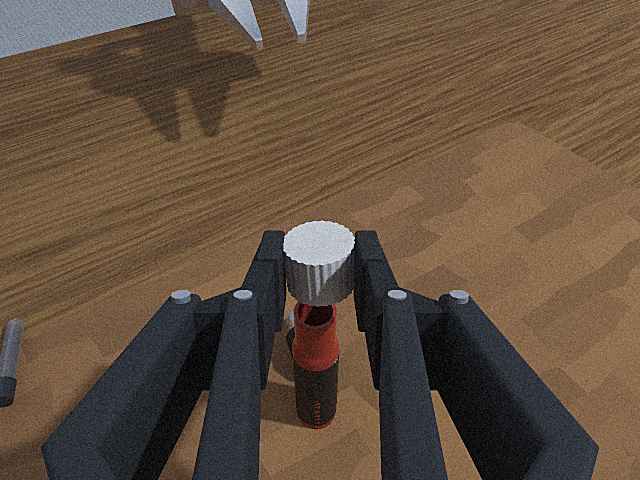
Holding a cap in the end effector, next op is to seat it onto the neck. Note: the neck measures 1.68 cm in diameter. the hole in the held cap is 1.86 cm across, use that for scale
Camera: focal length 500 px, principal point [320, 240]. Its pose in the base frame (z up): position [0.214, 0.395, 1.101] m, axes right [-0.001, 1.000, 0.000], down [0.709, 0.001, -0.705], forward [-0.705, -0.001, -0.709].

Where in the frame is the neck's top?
[315, 311]
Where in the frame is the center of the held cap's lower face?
[321, 282]
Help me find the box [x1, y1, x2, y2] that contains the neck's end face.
[293, 294, 336, 329]
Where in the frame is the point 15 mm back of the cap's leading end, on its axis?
[318, 248]
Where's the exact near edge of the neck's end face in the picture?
[315, 329]
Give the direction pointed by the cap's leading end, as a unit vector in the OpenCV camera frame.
[0.05, 0.79, 0.60]
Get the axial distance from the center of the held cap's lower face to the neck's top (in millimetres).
23 mm
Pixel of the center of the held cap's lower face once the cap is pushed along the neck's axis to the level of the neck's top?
[321, 321]
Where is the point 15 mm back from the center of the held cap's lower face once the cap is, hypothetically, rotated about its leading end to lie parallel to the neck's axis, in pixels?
[321, 252]
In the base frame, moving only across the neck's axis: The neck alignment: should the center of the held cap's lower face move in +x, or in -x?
-x
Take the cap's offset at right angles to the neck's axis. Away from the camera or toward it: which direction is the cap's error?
Toward the camera.
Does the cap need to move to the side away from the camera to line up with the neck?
Yes
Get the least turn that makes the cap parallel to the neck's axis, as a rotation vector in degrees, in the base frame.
[-3, 8, 0]
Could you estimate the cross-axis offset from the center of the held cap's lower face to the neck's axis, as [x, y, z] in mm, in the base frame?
[-4.8, -2.2, 0.0]
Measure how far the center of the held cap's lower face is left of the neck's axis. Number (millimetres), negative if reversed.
-2
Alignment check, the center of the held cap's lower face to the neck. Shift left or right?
Left
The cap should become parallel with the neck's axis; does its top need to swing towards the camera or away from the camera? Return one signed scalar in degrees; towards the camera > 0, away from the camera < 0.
8
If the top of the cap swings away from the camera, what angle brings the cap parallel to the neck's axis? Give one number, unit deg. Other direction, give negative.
-8
